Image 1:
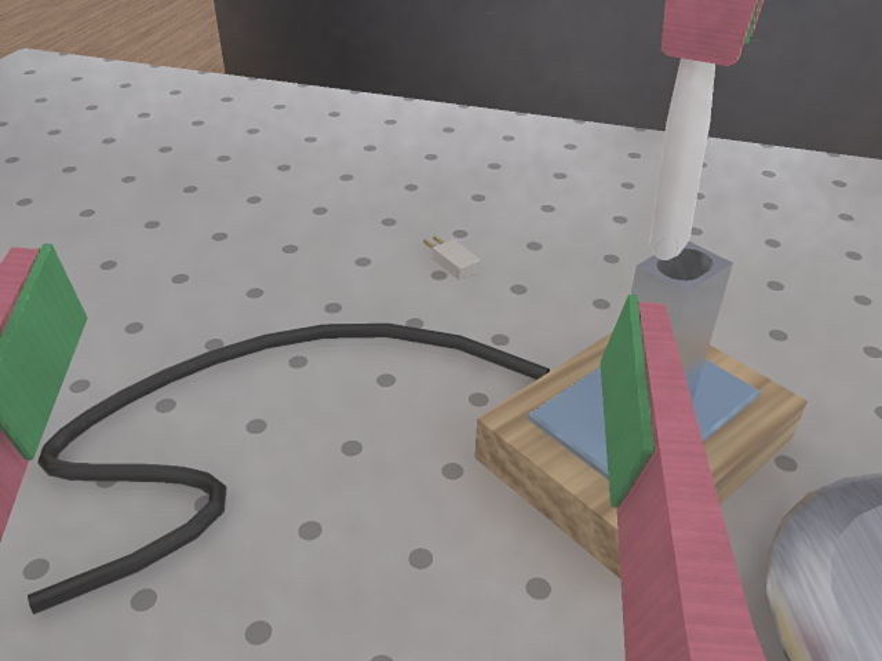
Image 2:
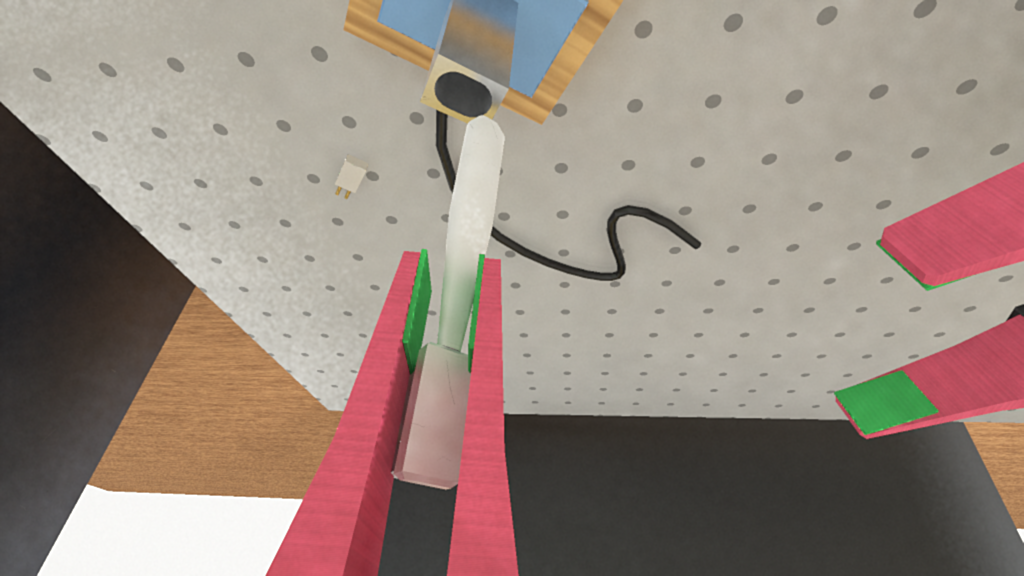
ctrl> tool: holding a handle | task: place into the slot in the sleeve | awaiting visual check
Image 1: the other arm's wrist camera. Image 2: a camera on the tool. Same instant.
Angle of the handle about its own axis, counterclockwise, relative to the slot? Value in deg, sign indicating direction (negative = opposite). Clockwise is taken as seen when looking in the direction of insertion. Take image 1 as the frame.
-7
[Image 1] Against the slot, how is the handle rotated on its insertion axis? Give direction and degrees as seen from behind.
Clockwise 7°
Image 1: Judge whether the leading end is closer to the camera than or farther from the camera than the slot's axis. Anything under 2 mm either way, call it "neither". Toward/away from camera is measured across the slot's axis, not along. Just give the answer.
closer
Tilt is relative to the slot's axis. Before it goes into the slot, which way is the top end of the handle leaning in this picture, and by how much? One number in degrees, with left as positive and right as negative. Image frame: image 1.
3°
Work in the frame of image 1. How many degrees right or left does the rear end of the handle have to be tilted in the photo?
3° right.
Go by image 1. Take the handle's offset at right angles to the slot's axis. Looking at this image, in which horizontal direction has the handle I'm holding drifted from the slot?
To the left.
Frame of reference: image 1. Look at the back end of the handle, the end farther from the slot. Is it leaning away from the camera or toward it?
Away
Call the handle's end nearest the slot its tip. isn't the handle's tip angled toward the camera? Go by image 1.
yes
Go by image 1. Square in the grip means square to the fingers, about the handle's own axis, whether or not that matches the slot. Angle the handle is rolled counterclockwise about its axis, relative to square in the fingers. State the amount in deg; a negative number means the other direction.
-30
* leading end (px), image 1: [667, 254]
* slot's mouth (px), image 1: [684, 264]
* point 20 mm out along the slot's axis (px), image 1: [701, 198]
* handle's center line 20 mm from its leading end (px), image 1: [678, 183]
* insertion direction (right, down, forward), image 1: [-0.01, 0.78, 0.63]
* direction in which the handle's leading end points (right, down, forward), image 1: [0.03, 0.80, 0.59]
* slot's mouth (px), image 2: [463, 95]
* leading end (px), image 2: [487, 123]
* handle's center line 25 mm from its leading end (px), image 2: [476, 188]
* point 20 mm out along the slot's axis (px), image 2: [454, 139]
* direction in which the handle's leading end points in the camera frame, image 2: [0.09, -0.84, 0.54]
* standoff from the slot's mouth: 6 mm
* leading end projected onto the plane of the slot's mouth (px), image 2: [489, 110]
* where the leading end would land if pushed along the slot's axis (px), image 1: [662, 274]
